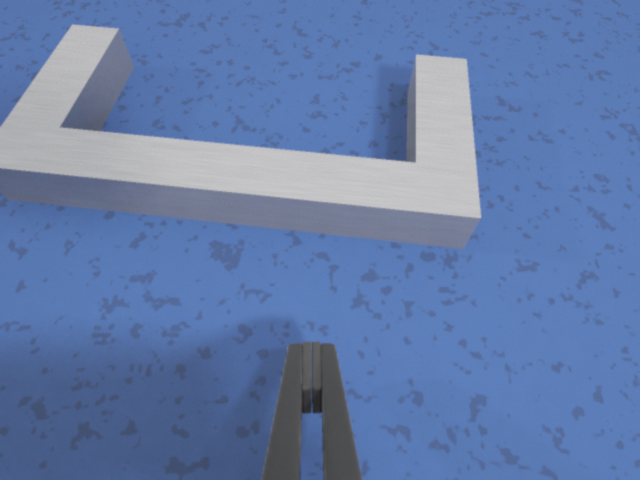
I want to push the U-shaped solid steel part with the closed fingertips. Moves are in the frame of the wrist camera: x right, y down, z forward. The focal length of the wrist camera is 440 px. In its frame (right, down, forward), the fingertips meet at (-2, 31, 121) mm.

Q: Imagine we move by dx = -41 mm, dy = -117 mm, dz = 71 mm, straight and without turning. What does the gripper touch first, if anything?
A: The U-shaped solid steel part

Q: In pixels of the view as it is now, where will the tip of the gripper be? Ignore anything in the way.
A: (221, 45)

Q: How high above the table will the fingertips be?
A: 14 mm

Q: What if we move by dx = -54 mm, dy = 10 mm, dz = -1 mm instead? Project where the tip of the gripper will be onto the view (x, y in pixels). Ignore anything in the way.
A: (114, 389)

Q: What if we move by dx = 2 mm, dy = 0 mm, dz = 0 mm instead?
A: (318, 352)

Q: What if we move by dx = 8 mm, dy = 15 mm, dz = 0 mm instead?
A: (339, 405)

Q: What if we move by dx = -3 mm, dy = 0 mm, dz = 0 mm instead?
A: (301, 352)
